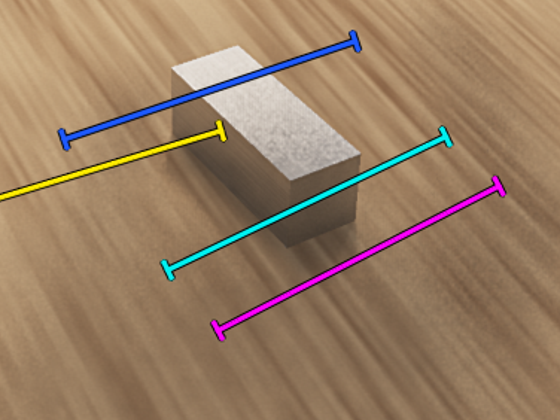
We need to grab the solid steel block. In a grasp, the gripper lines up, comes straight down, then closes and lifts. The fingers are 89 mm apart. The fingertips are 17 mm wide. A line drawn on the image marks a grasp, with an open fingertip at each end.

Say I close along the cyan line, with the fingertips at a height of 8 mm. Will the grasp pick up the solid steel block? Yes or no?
Yes
